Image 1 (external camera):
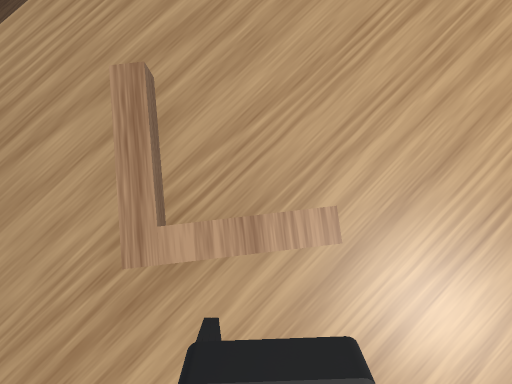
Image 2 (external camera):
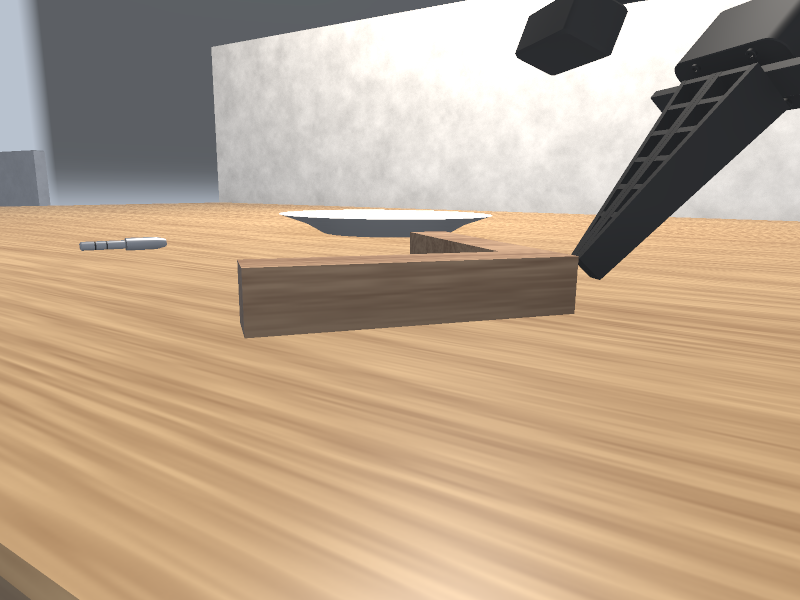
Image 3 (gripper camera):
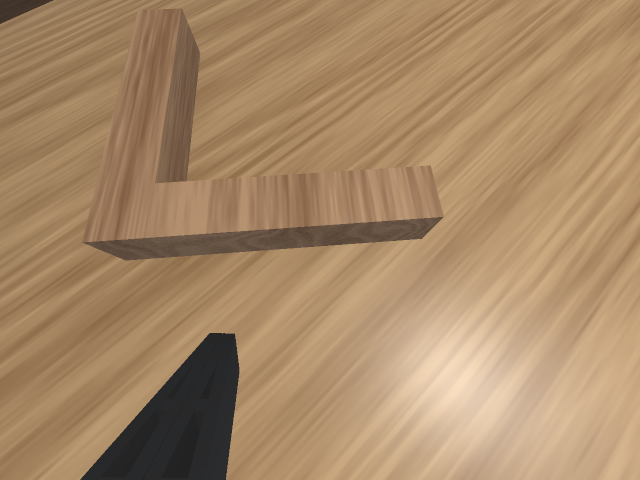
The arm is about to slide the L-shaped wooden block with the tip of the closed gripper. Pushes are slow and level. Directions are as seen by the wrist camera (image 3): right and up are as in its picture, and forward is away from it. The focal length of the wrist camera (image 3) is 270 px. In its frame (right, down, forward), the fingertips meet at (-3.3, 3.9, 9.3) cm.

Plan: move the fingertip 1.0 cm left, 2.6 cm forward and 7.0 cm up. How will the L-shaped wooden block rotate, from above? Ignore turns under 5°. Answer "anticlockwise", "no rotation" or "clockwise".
no rotation
